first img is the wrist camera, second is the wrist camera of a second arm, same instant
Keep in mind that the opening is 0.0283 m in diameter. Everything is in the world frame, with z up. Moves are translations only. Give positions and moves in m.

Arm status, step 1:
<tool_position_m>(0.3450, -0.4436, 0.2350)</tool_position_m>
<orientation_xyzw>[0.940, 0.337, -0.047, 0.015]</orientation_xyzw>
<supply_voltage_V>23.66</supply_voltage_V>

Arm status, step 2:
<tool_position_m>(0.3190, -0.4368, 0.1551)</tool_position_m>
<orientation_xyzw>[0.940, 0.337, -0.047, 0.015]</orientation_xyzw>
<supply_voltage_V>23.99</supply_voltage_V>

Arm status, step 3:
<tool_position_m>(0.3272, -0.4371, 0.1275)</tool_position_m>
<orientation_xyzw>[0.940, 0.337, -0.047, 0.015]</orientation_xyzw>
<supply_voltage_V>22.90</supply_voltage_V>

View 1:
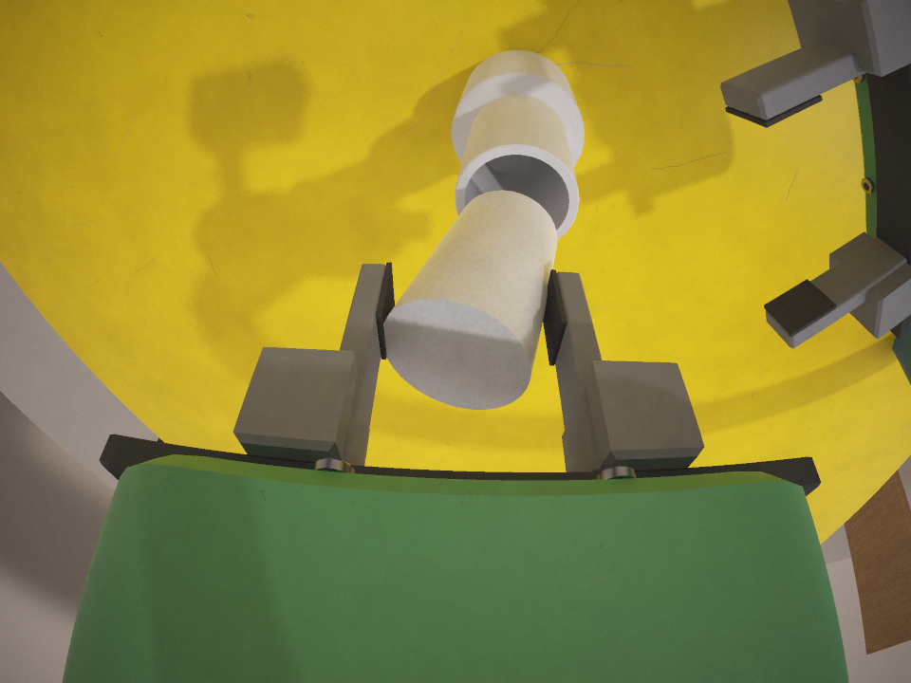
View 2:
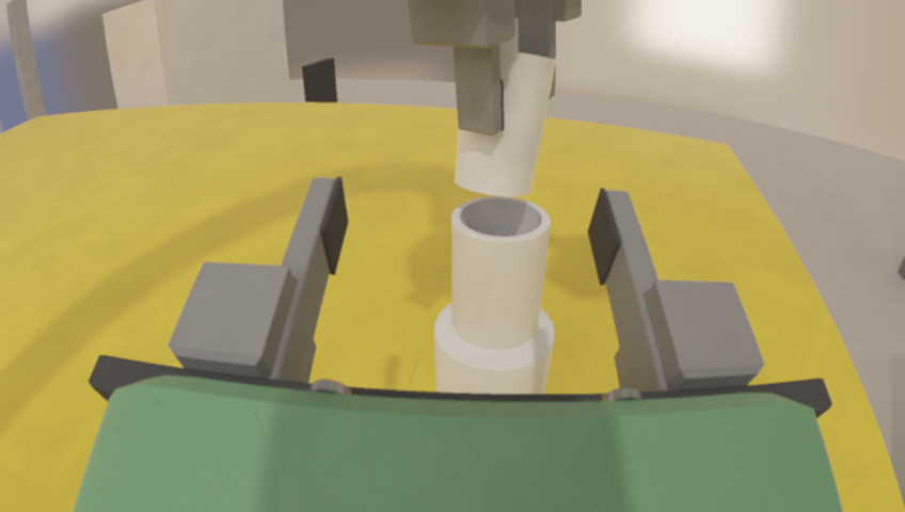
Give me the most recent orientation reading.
[0.940, 0.337, -0.047, 0.015]
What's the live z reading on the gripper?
0.1275
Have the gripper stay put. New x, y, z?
(0.3272, -0.4371, 0.1275)
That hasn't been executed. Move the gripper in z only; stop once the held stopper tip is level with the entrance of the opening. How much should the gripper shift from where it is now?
(0.0000, 0.0000, -0.0098)
